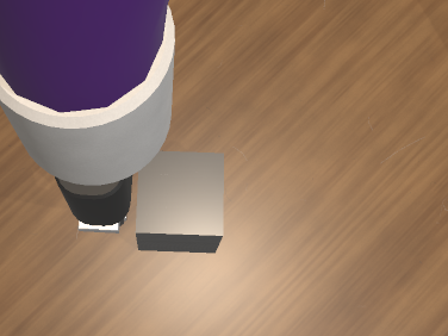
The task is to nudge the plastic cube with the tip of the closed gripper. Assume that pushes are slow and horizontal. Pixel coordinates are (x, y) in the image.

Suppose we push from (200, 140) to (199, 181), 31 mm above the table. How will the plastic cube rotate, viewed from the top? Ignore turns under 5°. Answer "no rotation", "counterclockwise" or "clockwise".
clockwise
